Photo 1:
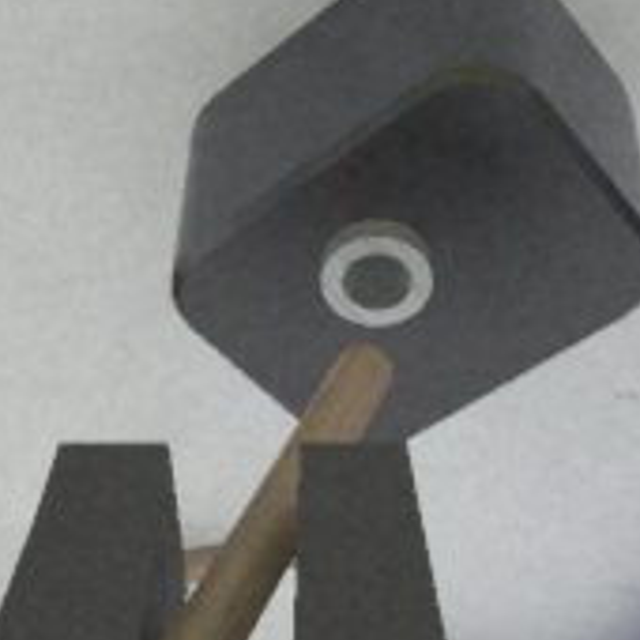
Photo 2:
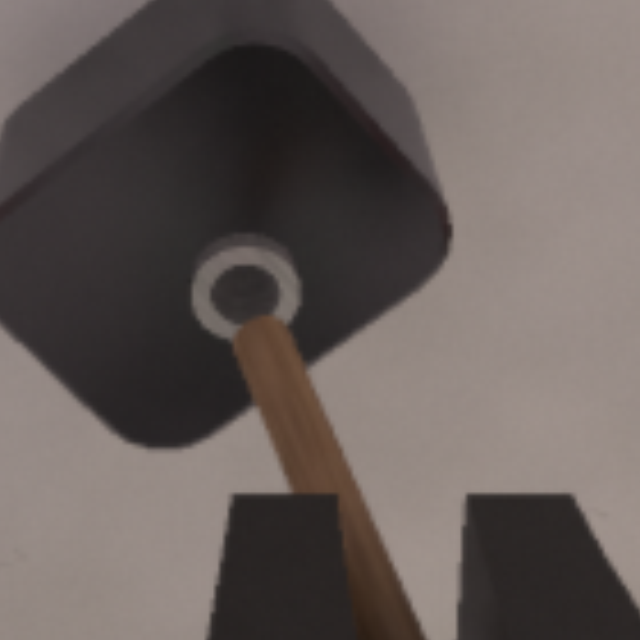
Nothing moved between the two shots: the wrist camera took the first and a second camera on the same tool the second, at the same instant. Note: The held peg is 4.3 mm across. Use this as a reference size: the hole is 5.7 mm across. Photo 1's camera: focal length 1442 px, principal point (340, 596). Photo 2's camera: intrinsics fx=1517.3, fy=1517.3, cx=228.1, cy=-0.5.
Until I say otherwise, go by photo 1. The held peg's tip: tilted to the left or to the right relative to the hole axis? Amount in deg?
right, 15°
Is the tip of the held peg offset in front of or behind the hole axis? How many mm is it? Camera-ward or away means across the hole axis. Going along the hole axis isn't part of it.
behind, 1.6 mm
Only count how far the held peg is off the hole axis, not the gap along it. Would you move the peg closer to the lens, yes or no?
Yes
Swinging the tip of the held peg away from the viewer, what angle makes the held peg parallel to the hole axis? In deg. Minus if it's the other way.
-14
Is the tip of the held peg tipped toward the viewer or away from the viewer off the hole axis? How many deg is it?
away, 14°
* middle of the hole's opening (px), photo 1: (376, 282)
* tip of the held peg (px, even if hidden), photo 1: (366, 366)
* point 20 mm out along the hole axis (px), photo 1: (377, 462)
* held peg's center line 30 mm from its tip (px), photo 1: (234, 592)
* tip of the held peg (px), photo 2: (258, 333)
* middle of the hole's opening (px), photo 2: (245, 294)
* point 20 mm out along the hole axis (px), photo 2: (252, 448)
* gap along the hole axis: 8.2 mm
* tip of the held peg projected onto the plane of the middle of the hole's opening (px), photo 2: (255, 277)
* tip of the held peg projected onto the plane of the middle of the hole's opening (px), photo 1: (366, 298)
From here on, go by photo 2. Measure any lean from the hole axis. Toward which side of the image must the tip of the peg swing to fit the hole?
Right
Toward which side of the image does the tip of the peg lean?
Left
